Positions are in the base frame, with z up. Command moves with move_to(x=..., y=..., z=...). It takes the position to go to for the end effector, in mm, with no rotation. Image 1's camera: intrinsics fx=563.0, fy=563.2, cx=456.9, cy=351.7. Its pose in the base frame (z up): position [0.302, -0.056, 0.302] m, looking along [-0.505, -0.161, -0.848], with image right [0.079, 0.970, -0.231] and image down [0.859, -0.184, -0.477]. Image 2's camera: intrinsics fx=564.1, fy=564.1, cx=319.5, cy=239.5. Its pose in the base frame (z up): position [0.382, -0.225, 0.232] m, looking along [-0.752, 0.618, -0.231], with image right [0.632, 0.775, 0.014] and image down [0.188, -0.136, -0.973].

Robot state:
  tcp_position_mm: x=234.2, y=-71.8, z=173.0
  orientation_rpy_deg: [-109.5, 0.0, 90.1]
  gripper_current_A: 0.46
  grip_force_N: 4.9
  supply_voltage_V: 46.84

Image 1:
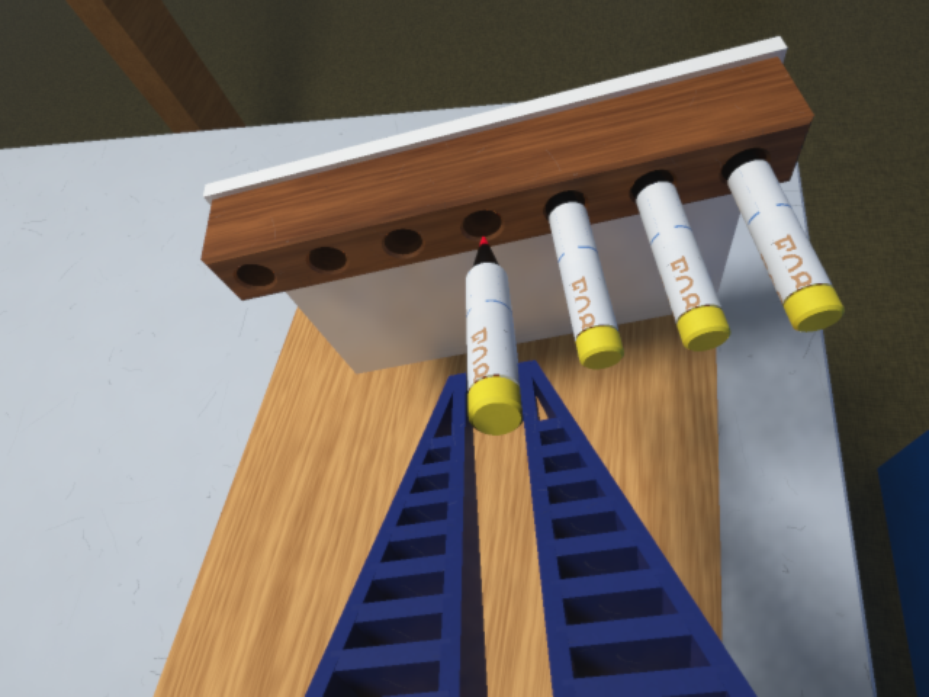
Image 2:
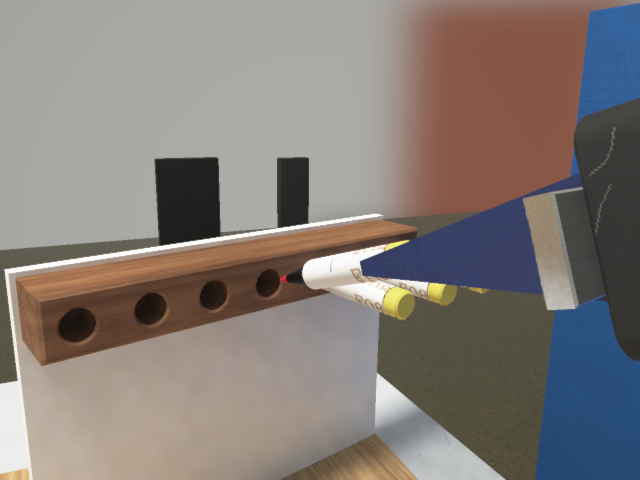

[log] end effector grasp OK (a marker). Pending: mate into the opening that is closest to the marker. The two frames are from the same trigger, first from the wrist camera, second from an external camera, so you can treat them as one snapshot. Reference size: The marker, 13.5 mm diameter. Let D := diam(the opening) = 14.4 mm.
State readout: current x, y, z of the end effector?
x=234.2, y=-71.8, z=173.0
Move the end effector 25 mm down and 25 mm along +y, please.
move_to(x=234.2, y=-46.8, z=148.0)
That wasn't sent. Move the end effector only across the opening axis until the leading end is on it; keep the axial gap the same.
move_to(x=234.2, y=-72.1, z=168.6)
